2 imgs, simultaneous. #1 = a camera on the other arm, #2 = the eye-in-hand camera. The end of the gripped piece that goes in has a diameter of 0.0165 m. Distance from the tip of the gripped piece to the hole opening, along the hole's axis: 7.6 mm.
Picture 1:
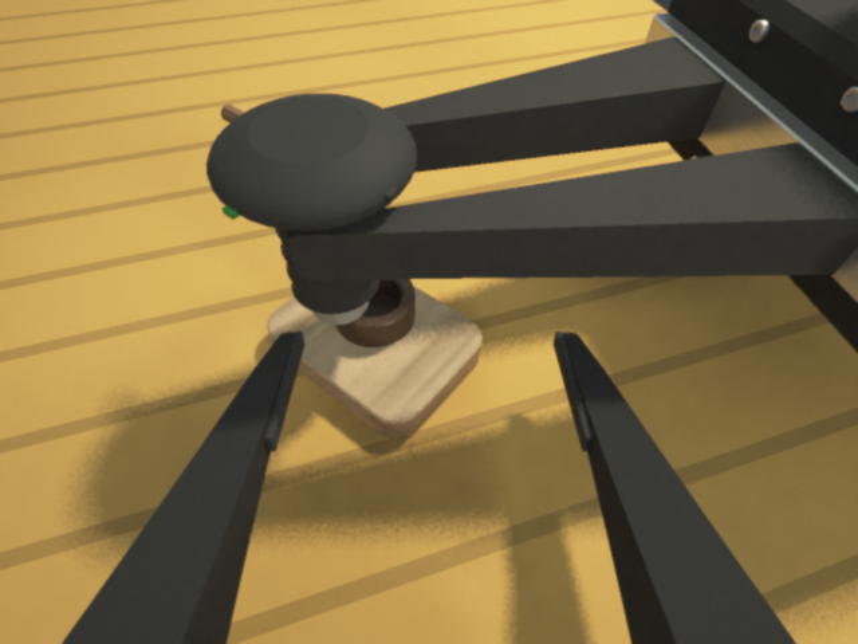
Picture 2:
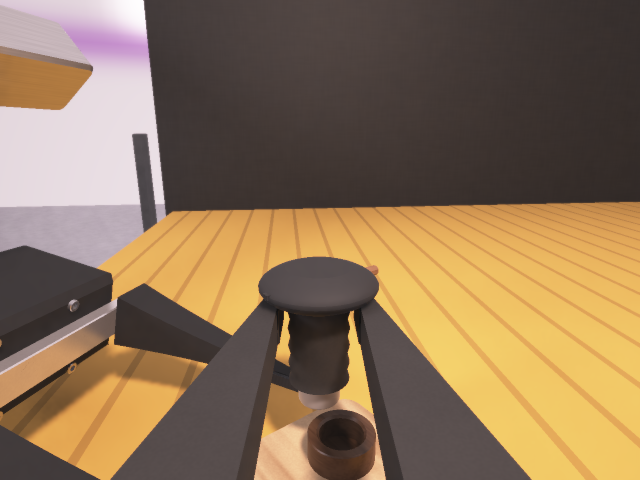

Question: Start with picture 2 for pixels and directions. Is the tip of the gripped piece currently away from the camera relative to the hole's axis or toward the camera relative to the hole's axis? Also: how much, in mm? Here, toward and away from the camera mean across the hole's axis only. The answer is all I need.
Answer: 10 mm away
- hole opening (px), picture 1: (372, 293)
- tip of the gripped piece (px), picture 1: (339, 303)
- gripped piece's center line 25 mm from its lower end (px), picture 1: (328, 237)
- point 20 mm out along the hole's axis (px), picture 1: (368, 245)
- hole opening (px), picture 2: (341, 431)
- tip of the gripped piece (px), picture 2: (319, 396)
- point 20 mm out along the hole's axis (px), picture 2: (341, 385)
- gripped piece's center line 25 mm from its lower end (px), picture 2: (318, 340)
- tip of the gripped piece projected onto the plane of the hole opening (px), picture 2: (319, 413)
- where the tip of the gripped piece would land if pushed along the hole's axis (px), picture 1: (342, 320)
